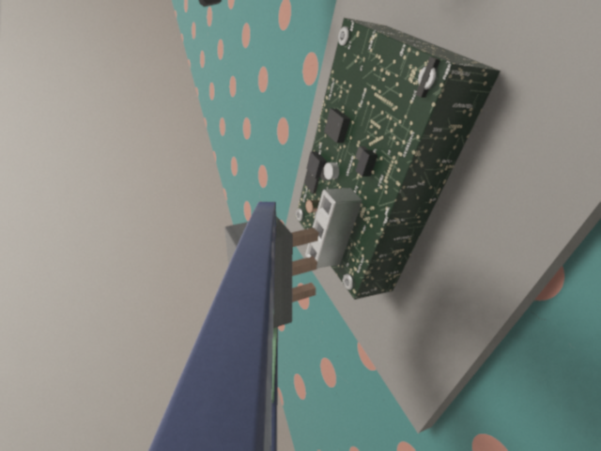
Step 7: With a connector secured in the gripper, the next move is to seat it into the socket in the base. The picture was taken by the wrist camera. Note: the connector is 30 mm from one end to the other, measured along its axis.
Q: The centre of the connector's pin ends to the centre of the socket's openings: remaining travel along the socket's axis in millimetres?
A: 10.1 mm
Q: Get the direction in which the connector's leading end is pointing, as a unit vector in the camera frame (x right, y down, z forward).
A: [0.90, -0.20, 0.38]
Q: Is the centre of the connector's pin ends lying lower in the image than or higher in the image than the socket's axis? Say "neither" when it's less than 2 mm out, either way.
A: Lower
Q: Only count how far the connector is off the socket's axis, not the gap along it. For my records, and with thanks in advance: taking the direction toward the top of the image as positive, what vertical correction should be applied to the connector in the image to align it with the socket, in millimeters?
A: +11.6 mm
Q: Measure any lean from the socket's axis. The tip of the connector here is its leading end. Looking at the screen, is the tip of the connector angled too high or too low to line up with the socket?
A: Too high
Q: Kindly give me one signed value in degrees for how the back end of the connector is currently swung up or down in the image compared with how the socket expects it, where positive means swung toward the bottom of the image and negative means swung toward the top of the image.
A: +6°
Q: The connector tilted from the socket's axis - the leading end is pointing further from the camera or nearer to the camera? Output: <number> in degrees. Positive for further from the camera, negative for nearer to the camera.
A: -5
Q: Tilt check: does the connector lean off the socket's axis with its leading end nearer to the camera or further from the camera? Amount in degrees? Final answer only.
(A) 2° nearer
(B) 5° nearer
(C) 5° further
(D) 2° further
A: B
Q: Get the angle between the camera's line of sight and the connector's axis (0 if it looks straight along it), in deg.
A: 67°
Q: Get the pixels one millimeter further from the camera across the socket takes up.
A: 1.2
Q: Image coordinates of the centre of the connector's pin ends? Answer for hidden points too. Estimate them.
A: x=314, y=262
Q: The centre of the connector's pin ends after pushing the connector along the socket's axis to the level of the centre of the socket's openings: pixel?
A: x=338, y=258
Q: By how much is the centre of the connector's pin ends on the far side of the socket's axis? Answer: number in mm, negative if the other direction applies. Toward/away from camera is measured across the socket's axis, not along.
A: -11.8
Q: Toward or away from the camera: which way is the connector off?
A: Toward the camera
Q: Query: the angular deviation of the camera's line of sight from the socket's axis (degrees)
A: 60°
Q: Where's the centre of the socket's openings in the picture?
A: x=318, y=231
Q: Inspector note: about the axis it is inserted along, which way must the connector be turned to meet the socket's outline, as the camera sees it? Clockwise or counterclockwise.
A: clockwise
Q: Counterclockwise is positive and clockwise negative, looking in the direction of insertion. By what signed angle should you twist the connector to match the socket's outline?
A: -9°
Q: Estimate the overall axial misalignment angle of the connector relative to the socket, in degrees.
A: 8°
